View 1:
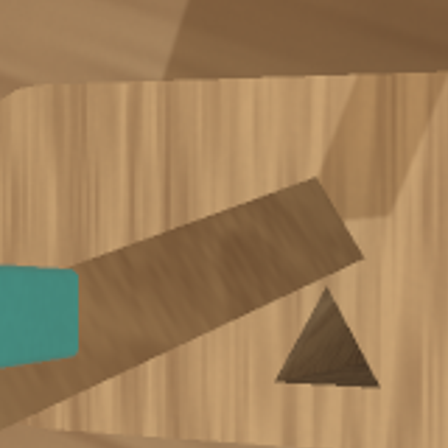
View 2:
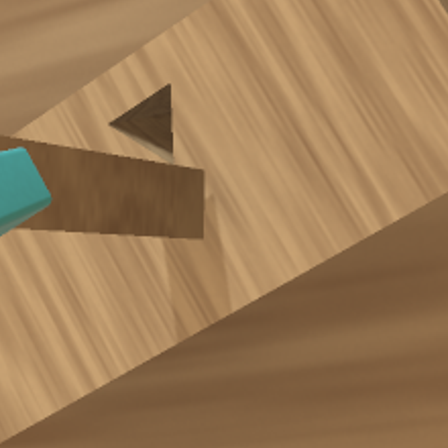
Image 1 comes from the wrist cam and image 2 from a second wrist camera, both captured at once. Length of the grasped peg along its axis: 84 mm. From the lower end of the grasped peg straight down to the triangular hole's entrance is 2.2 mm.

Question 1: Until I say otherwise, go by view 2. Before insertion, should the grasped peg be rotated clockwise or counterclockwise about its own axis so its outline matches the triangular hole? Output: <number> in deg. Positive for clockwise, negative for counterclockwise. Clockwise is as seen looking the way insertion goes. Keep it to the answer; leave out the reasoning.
0
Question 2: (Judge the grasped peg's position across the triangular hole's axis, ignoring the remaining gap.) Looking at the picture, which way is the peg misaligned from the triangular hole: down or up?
Down
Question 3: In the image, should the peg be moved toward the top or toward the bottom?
Top
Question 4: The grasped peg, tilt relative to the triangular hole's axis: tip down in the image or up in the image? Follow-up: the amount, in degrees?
down, 10°
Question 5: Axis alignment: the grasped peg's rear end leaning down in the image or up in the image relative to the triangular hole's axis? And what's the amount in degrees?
up, 10°
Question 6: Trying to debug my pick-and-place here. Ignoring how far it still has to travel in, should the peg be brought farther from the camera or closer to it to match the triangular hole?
Farther
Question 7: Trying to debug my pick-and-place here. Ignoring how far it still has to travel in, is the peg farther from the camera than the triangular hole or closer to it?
Closer
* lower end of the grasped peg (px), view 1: (319, 230)
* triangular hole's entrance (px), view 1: (326, 352)
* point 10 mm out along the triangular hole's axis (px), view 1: (281, 361)
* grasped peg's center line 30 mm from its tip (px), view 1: (144, 304)
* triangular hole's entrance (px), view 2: (150, 124)
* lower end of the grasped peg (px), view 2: (186, 204)
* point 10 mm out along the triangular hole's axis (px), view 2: (116, 130)
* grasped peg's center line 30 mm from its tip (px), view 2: (67, 190)
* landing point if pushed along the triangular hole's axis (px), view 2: (192, 201)
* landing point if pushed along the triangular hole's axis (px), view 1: (329, 230)
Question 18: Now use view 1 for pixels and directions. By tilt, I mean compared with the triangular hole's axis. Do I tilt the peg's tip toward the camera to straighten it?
No.
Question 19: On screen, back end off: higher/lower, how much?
Lower, 9°
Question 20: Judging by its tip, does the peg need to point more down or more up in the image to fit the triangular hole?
down
